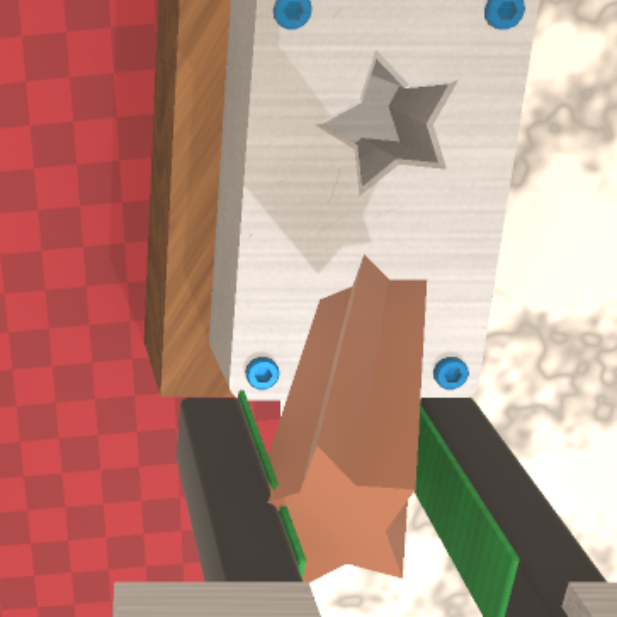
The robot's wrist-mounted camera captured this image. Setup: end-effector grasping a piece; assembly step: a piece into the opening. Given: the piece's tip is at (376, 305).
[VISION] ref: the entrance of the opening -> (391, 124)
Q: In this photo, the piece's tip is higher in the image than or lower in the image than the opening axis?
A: Lower
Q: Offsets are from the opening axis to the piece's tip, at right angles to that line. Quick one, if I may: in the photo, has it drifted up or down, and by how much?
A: Down, 26.2 mm
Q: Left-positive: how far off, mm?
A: 3.8 mm
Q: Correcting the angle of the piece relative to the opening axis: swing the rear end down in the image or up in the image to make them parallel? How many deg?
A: Up, 1°
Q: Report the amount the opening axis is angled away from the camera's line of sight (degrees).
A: 20°
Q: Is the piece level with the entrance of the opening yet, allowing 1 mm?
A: No
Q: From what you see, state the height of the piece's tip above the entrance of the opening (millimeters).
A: 14.1 mm
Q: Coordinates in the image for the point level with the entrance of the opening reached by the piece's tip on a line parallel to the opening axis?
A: (350, 279)
